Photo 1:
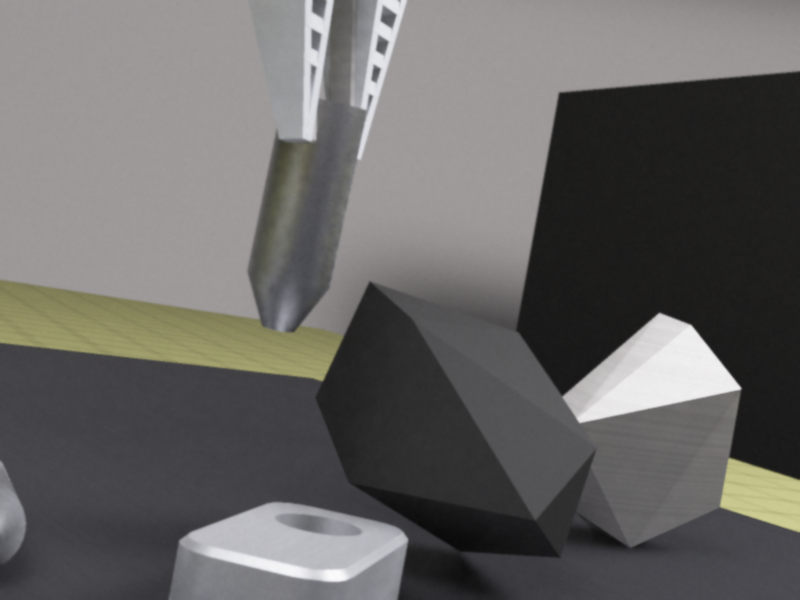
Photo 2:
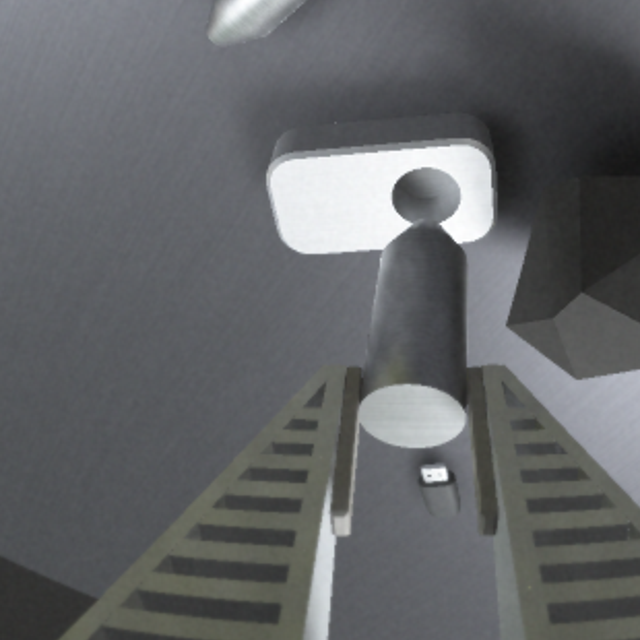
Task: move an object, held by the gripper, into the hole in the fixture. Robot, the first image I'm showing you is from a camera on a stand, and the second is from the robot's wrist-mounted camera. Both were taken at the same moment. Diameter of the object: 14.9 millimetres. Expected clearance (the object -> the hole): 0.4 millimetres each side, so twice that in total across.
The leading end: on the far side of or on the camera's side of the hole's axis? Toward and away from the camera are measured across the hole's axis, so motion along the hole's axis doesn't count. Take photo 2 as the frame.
Camera's side

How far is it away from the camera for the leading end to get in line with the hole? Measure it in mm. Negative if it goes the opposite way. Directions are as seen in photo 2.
13.9

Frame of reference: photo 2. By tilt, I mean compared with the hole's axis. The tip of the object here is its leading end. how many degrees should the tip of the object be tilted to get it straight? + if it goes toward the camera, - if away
-3.5°
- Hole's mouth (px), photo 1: (318, 524)
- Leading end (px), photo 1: (278, 328)
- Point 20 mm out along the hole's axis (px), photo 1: (338, 412)
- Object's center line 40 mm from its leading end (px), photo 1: (324, 106)
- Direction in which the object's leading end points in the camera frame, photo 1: [-0.21, 0.97, 0.10]
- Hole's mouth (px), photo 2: (426, 197)
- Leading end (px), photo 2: (426, 231)
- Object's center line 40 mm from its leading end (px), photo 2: (412, 412)
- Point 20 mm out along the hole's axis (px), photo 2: (427, 251)
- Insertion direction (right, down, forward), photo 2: [0.00, -0.51, 0.86]
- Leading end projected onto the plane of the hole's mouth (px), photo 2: (424, 142)
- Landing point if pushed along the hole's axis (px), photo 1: (246, 507)

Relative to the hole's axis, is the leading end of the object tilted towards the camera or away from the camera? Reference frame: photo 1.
Away

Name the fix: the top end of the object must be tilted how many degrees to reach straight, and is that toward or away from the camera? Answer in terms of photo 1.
4.6 degrees away from the camera
